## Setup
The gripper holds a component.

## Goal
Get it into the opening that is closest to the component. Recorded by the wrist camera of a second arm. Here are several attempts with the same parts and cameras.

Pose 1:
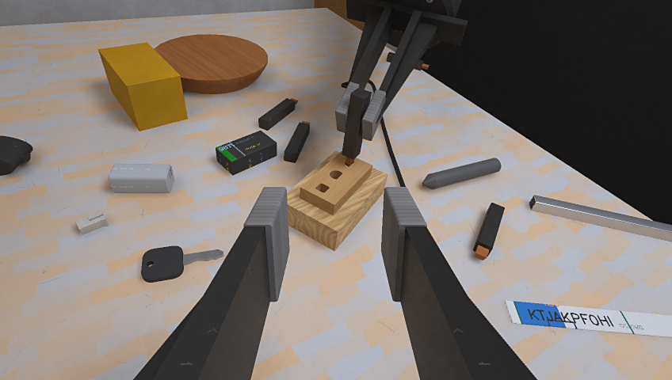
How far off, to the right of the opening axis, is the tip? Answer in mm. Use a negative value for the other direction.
0

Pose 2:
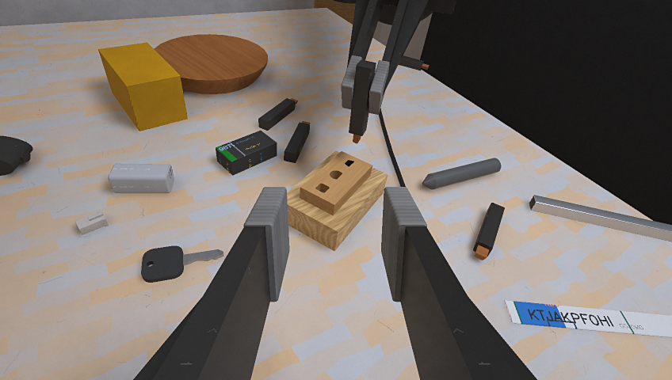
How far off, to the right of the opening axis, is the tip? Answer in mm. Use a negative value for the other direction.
2

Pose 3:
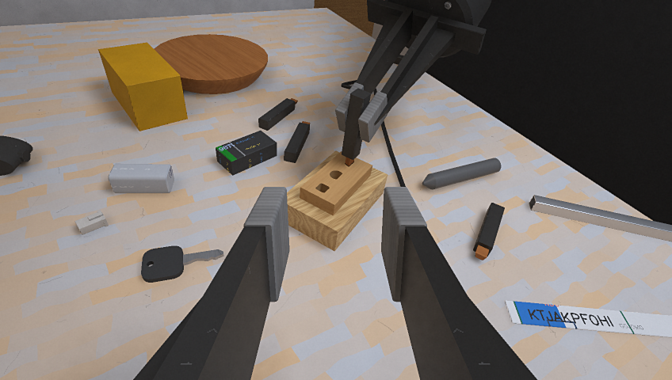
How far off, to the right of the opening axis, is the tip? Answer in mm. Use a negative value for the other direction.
0
